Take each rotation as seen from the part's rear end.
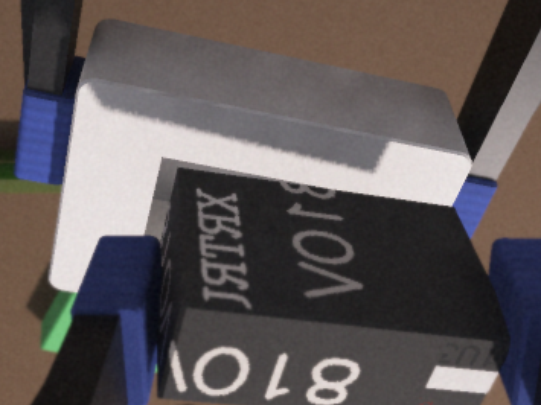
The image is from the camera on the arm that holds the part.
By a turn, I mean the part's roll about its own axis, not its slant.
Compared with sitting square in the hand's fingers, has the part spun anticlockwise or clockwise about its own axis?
clockwise
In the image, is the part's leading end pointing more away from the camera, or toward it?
away
